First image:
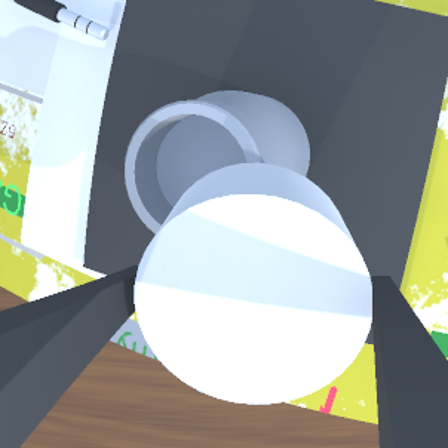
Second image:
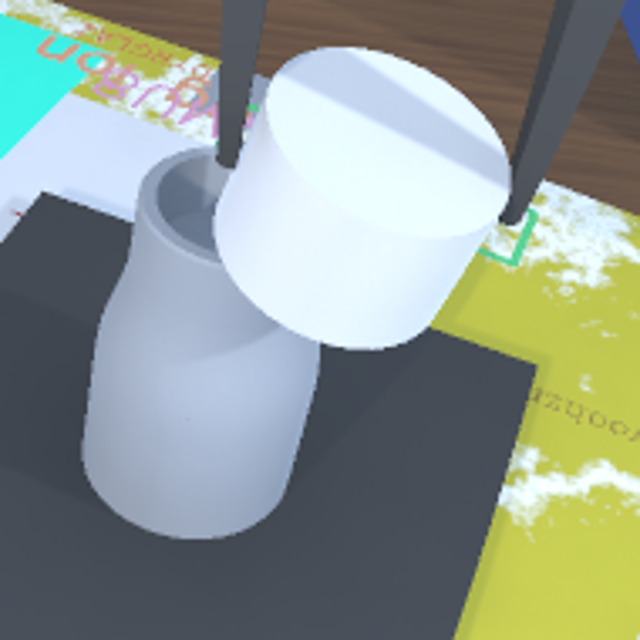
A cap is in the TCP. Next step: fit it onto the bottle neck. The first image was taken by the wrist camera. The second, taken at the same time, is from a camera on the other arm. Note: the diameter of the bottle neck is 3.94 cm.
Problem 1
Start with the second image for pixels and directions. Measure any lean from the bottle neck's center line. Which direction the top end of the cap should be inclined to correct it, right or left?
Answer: It should be inclined to the left.
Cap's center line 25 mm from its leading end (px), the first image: [253, 299]
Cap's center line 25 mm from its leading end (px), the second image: [381, 157]
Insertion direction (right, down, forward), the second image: [-0.05, 0.79, 0.62]
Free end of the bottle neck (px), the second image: [237, 203]
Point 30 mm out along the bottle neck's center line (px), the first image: [140, 194]
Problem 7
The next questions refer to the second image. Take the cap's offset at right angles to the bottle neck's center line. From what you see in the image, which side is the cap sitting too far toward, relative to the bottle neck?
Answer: The right
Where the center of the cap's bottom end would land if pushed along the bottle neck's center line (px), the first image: [261, 246]
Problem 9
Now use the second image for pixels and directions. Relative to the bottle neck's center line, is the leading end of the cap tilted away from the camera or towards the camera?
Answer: Away
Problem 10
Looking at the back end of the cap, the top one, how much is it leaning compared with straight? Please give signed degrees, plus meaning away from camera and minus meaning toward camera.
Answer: -4.8°
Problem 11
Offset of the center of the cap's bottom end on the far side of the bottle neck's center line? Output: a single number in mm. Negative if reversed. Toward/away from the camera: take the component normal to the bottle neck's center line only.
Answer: -17.3
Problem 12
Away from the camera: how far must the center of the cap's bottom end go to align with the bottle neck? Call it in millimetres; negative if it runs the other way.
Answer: 17.3
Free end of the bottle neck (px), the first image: [189, 176]
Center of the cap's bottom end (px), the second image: [330, 251]
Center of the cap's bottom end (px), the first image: [256, 253]
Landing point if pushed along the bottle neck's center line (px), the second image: [323, 280]
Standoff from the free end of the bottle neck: 7.2 mm
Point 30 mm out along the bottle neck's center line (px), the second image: [260, 77]
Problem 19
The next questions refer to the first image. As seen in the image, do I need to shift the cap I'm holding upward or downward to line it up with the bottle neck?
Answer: upward
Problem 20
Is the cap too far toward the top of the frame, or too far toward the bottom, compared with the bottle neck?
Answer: Too far toward the bottom
